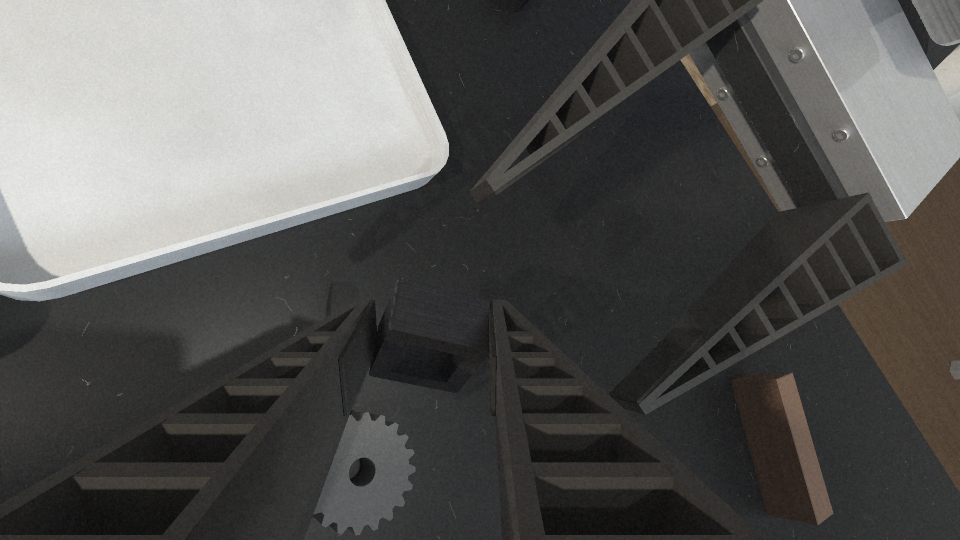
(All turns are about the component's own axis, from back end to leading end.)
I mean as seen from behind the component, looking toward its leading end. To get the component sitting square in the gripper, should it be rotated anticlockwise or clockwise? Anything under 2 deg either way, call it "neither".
anticlockwise

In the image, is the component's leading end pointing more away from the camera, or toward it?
away

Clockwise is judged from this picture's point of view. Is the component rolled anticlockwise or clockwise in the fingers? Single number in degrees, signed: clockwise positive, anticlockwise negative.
21

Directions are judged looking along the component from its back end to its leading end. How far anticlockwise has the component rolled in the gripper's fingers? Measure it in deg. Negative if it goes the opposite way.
-21

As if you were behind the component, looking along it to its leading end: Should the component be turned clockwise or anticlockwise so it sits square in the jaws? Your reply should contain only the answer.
anticlockwise
